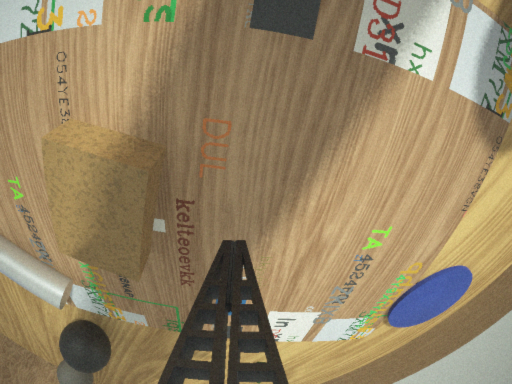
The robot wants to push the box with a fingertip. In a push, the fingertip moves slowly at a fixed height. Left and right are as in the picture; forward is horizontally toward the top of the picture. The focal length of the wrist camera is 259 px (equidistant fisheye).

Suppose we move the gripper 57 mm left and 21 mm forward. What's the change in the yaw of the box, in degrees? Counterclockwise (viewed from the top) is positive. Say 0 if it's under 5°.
0

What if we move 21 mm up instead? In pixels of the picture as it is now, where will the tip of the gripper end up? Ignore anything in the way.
(232, 280)

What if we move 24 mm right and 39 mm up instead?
(290, 314)

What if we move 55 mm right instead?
(343, 243)

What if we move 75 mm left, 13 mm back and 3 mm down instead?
(110, 252)
